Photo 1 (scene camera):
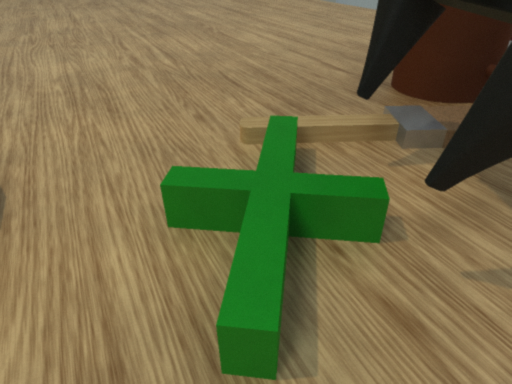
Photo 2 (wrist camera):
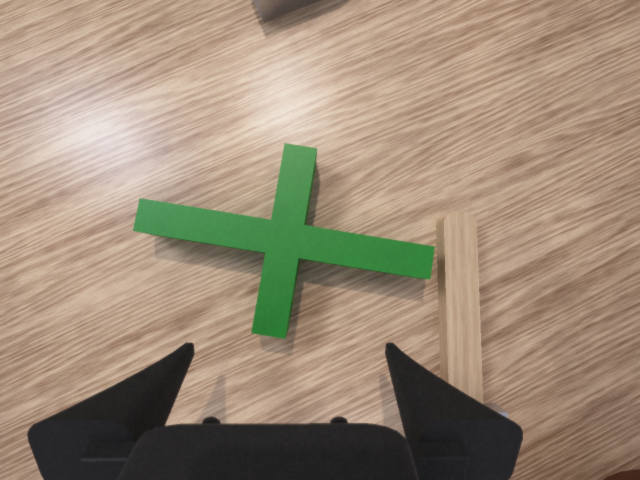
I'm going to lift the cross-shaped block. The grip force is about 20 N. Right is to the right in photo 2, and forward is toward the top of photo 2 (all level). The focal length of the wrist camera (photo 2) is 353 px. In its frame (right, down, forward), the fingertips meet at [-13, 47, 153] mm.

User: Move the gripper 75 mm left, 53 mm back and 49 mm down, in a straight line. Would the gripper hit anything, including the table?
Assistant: Yes
